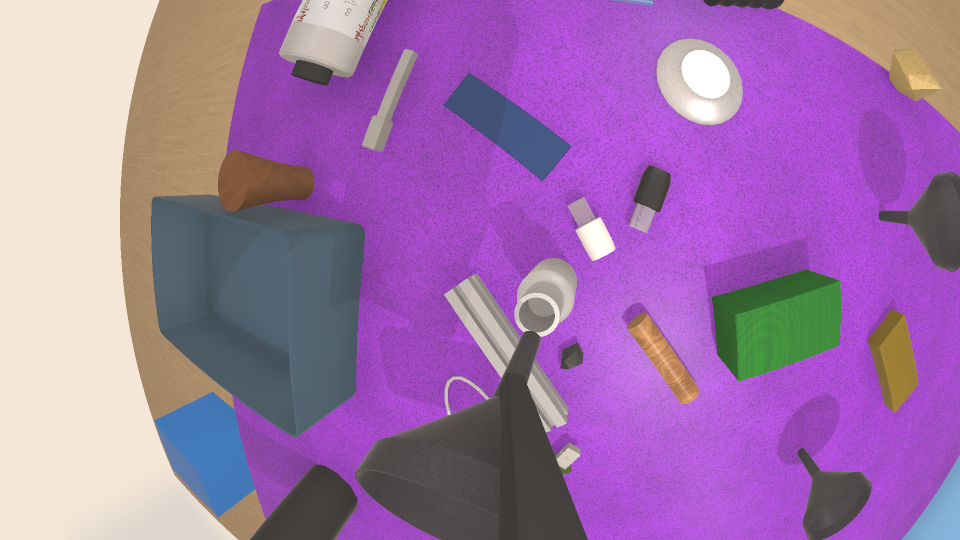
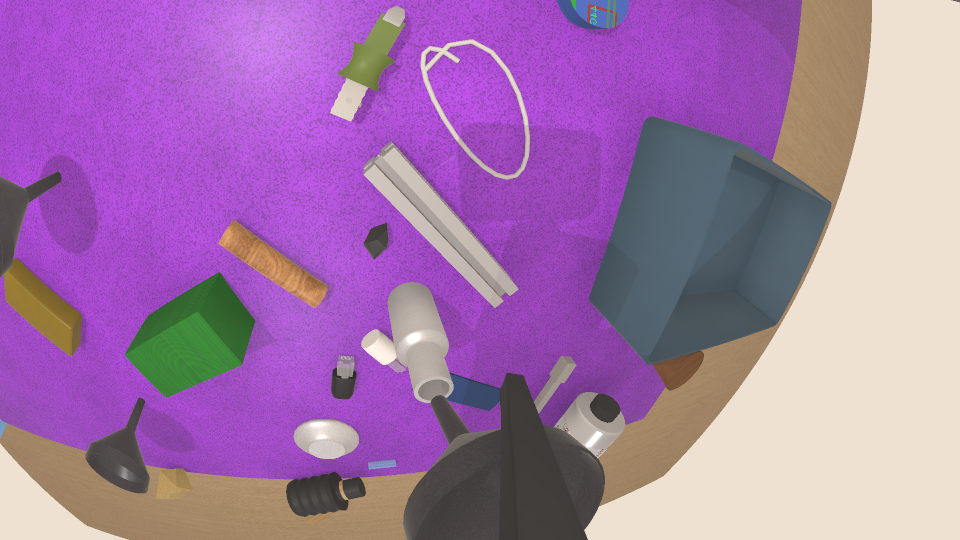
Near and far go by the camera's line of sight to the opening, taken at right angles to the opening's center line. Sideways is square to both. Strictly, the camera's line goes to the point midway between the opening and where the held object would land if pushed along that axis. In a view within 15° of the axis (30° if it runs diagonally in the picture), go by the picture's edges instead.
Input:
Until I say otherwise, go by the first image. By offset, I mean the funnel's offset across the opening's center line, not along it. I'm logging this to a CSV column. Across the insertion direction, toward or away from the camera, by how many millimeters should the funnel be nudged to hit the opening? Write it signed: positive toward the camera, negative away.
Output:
6
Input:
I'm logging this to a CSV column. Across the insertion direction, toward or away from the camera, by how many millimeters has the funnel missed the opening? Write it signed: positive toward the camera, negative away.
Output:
-6
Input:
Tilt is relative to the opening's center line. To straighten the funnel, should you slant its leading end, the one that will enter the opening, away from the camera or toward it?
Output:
away
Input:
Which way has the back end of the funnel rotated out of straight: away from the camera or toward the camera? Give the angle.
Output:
Away from the camera, 22.4°
